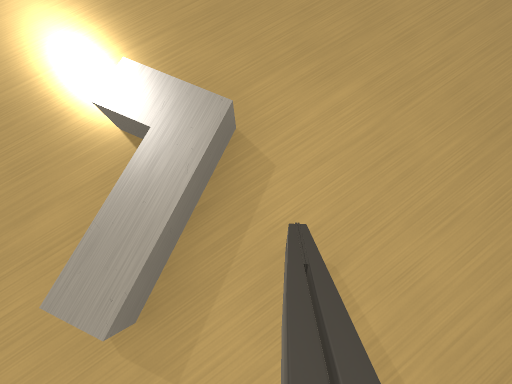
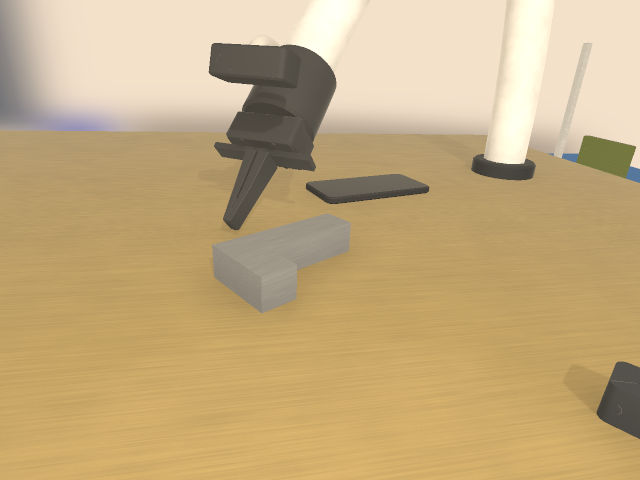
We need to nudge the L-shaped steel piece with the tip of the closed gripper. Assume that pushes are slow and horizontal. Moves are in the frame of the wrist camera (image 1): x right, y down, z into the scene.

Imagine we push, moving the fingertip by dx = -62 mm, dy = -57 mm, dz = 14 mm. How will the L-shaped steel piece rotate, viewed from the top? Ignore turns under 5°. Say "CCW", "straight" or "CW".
CCW

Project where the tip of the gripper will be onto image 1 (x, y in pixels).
[172, 123]

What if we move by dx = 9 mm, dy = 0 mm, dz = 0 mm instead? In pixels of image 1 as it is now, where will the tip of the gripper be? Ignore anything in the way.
[313, 236]
